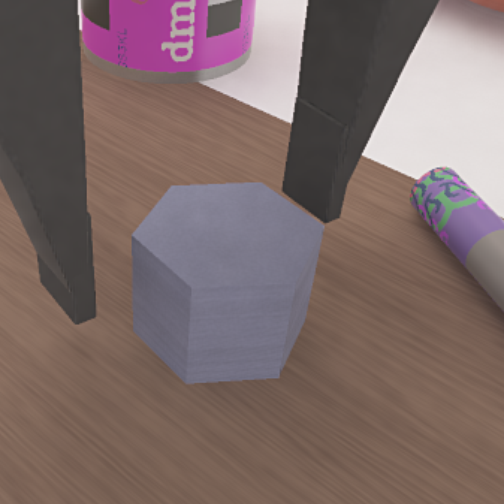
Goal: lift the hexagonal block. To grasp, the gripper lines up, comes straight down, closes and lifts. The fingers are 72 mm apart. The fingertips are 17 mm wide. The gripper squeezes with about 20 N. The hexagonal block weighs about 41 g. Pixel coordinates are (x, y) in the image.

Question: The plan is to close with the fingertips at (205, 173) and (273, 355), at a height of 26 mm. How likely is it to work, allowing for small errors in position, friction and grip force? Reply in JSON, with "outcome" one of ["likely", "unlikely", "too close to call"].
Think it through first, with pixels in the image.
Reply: Way in: clear.
The fingers overlap it by 6 mm from their tips.
Width at the pads: 41 mm
Once gripped, the pads press on it head-on.
Weight: about 41 g
Center of mass: (224, 280), 2 mm horizontally from the middle of where it's gripped
The pads can hold that.
Answer: {"outcome": "likely"}
